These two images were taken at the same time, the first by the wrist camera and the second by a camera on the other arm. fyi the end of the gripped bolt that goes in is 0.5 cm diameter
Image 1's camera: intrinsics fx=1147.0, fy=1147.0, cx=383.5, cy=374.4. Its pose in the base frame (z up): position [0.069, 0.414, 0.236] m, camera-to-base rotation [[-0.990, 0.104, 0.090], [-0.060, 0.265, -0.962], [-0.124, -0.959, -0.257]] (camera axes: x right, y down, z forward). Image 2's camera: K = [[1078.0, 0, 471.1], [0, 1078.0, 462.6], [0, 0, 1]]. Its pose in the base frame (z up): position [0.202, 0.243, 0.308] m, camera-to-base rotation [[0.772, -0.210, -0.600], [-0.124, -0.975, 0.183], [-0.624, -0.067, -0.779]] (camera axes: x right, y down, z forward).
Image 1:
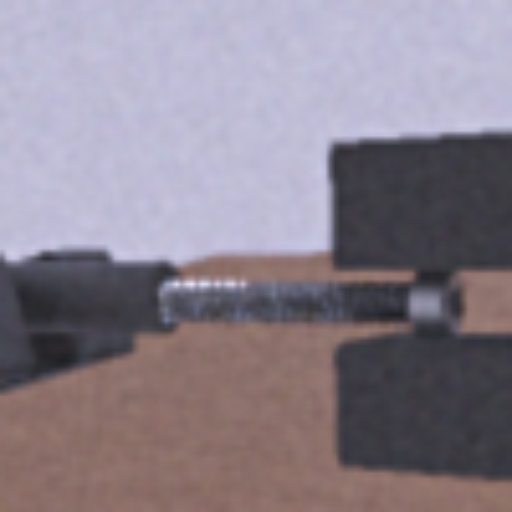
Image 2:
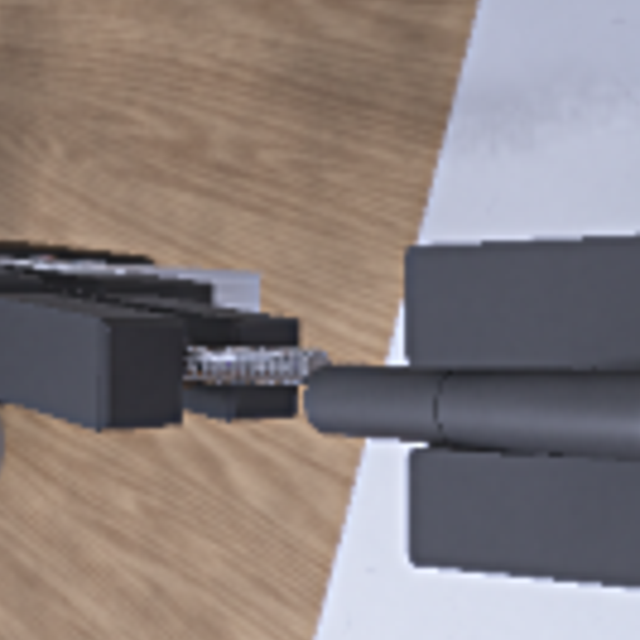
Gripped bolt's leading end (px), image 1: [168, 302]
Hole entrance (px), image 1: [166, 297]
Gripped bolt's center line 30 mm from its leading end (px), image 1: [408, 303]
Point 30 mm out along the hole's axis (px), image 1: [397, 297]
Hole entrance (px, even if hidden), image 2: [330, 399]
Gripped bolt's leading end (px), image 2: [318, 367]
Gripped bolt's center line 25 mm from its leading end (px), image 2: [206, 364]
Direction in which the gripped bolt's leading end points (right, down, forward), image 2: [0.74, 0.08, -0.66]
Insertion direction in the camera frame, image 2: [0.74, 0.08, -0.66]
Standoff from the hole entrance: 2.7 mm
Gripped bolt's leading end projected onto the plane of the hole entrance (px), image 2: [332, 367]
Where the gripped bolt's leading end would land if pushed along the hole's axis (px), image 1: [148, 302]

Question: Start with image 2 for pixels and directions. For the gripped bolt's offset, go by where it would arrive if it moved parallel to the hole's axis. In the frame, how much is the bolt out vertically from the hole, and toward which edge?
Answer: 4.1 mm, toward the top edge

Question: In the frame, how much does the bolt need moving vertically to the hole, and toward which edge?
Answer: 4.1 mm, toward the bottom edge

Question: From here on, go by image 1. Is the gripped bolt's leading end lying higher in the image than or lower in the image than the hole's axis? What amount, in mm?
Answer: Lower, 0.6 mm

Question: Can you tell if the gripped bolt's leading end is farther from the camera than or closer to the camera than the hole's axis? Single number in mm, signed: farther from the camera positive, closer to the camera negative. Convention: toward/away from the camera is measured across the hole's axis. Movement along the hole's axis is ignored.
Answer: -4.0

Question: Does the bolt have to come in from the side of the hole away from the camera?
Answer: No
